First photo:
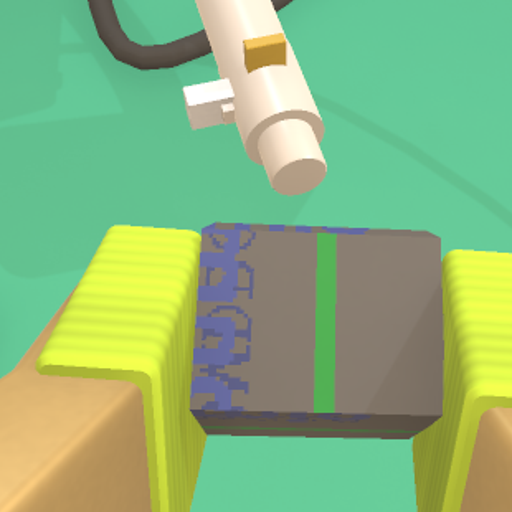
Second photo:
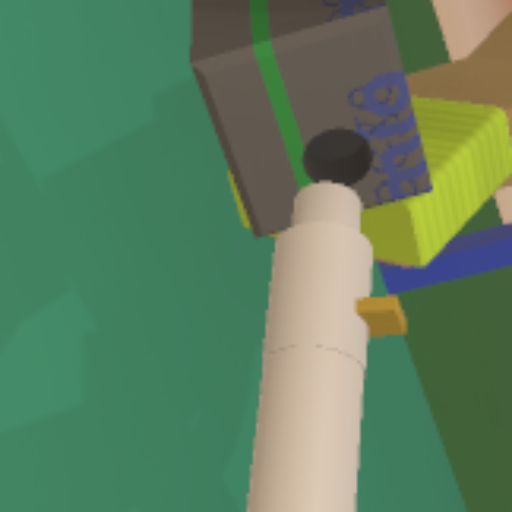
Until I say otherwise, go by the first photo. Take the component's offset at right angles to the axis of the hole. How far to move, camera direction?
1 mm toward the camera.
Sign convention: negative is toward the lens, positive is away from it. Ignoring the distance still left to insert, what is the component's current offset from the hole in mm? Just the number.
1
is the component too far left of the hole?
no
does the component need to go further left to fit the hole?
yes
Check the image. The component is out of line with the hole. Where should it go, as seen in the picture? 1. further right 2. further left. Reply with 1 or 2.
2
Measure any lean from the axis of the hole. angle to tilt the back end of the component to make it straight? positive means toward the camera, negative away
+14°
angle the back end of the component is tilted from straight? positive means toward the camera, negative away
-14°
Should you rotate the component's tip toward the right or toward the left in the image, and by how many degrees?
Toward the left, 18°
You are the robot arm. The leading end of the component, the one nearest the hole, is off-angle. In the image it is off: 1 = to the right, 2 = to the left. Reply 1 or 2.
1
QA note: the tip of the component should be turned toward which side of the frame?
Left
